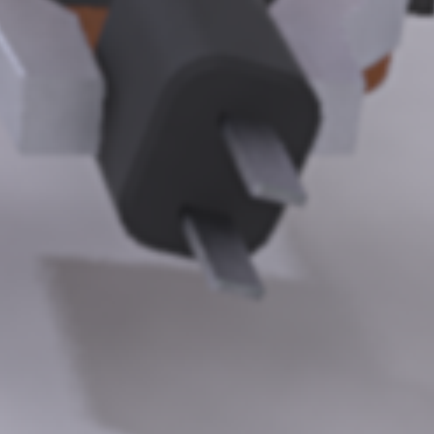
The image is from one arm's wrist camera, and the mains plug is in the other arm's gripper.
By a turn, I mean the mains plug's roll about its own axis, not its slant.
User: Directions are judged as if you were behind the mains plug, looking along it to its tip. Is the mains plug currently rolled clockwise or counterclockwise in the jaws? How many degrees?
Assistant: counterclockwise, 16°
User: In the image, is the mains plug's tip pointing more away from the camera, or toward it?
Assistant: toward
